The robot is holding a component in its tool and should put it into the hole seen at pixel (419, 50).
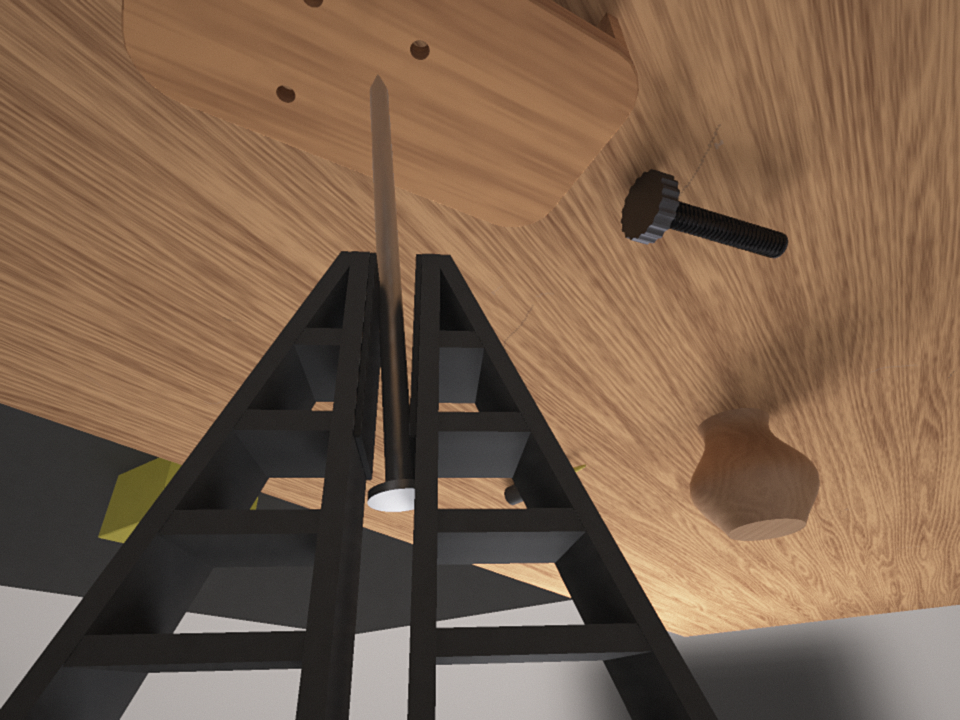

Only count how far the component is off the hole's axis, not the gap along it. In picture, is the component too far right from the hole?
No

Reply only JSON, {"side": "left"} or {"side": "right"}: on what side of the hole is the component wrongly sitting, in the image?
{"side": "left"}

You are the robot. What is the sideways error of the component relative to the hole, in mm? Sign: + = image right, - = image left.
-6.9 mm

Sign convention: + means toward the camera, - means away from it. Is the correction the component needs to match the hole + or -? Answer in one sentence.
The correction is +.

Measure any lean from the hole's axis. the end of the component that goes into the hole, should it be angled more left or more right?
right
